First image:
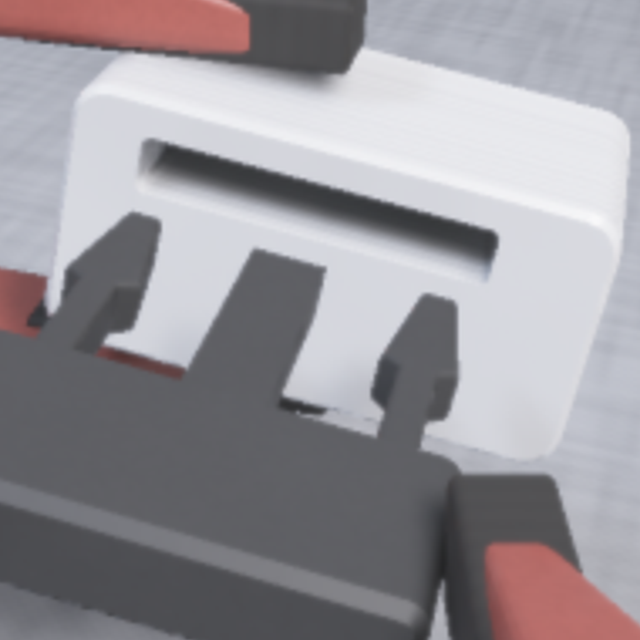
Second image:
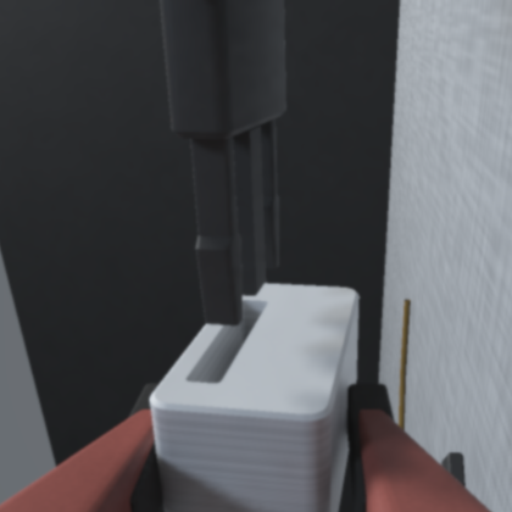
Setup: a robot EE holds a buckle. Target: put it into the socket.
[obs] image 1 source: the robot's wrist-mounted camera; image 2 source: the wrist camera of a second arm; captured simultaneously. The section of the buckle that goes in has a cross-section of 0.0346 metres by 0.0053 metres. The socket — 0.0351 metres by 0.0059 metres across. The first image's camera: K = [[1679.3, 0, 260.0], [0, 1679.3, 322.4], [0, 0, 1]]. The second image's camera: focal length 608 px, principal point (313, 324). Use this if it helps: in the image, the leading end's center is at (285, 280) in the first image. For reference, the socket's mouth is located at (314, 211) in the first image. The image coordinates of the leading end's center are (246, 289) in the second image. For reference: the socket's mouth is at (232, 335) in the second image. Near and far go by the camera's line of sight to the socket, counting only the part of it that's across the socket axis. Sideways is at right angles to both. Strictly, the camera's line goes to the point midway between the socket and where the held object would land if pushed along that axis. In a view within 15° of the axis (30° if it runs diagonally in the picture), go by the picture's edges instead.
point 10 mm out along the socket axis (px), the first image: (292, 253)
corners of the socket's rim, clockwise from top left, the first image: (142, 135), (502, 232), (486, 287), (133, 190)
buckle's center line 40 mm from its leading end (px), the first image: (169, 518)
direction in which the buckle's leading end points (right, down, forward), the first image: [0.22, -0.44, 0.87]
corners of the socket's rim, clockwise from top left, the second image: (241, 299), (269, 301), (220, 384), (183, 381)
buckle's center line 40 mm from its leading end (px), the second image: (234, 37)
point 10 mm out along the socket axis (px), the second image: (229, 284)
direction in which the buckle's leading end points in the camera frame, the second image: [0.00, 0.92, 0.40]
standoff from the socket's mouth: 9 mm
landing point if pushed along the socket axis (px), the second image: (249, 337)
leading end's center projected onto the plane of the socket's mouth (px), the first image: (305, 240)
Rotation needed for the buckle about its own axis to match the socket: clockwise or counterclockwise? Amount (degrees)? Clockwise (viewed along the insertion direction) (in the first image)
0 degrees
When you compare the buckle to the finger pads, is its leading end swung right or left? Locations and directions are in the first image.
right
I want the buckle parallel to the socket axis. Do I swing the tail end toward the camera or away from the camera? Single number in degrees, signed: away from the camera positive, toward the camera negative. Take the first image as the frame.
0
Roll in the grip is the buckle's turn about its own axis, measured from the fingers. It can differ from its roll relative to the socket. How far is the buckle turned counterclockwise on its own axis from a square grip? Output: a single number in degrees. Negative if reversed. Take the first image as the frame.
-12
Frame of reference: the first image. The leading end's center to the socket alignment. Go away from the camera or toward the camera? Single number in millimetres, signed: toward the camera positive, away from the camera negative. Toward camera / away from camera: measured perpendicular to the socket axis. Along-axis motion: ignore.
+3
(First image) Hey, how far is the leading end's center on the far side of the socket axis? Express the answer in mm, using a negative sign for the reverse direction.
+3
